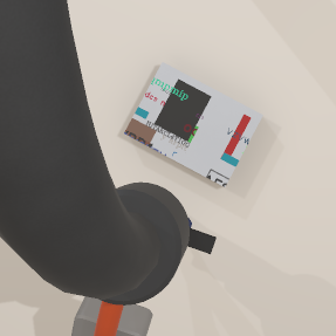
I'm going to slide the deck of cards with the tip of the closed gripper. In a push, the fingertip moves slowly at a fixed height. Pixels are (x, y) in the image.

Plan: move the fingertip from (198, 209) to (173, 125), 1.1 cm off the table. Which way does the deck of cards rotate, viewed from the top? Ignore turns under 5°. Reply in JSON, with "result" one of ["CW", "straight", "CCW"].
{"result": "CW"}
